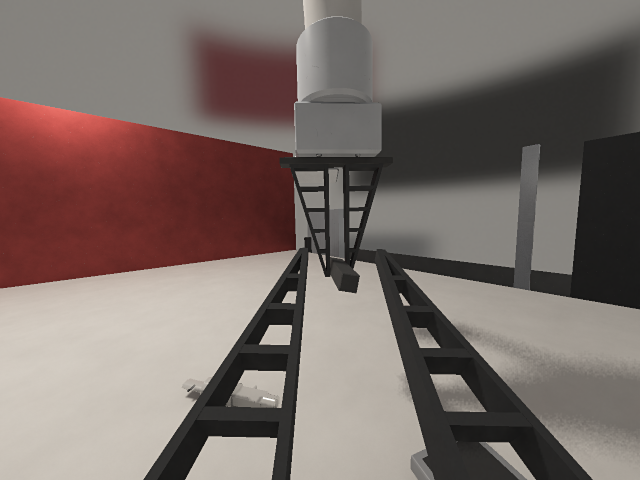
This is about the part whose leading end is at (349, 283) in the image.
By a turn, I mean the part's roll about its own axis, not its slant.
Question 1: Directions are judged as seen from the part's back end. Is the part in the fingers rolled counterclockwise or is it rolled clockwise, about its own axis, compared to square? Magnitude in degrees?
counterclockwise, 12°
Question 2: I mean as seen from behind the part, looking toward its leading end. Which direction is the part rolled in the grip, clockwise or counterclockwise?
counterclockwise
